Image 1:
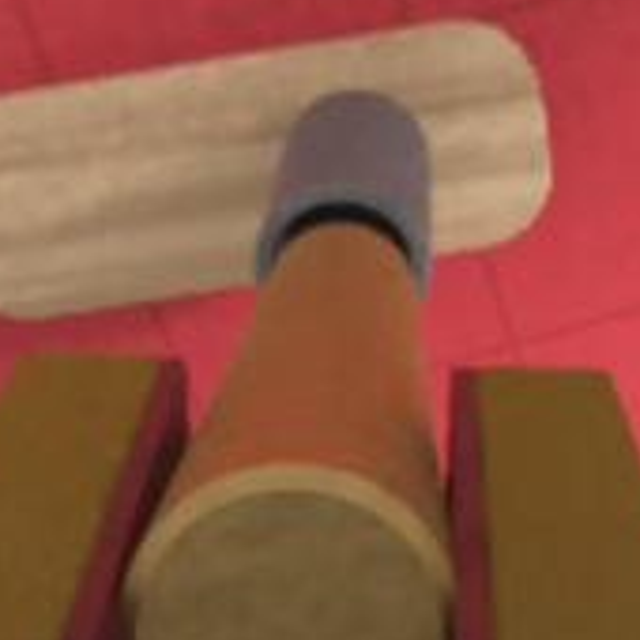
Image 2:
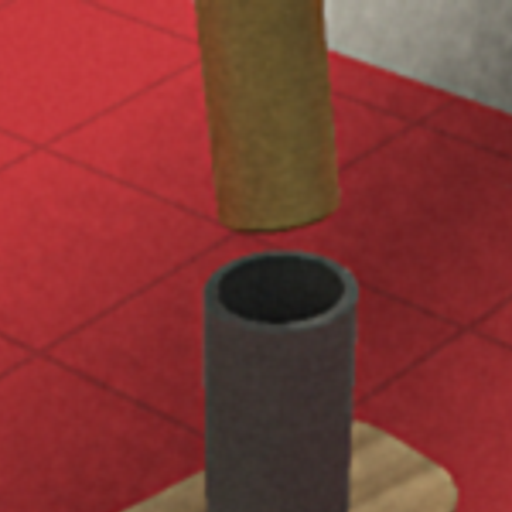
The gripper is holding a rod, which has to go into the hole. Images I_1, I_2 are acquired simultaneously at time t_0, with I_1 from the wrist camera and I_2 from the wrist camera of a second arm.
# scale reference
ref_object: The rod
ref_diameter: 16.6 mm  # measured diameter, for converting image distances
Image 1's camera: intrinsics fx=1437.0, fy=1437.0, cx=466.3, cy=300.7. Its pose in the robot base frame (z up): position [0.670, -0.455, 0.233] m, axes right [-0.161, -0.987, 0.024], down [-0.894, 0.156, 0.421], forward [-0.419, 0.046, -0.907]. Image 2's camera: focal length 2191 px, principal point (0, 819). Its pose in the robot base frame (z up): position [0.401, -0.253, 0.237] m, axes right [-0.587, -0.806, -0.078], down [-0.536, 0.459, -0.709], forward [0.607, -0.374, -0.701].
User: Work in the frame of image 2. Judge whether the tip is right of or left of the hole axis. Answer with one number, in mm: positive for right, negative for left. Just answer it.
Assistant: -0.2
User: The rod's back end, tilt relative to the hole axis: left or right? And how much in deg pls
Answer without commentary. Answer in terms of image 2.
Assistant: Left, 6°
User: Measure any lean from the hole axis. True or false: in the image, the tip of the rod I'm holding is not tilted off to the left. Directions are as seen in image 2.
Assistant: True
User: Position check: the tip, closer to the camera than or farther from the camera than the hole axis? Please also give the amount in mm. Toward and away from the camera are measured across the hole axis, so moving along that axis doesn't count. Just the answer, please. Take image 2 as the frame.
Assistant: Farther, 1.5 mm
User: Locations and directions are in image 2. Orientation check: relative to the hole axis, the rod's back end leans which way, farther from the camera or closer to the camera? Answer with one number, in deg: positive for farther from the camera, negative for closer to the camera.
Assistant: 14
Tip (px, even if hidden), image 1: (341, 294)
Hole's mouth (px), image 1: (342, 269)
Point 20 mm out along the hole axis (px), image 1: (331, 343)
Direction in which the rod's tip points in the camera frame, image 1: [-0.06, -0.17, 0.98]
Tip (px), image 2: (279, 217)
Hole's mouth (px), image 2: (280, 288)
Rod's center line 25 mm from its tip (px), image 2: (261, 27)
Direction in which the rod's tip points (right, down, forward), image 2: [0.16, 0.85, 0.50]
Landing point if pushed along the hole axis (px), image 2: (278, 283)
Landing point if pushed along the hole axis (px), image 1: (346, 258)
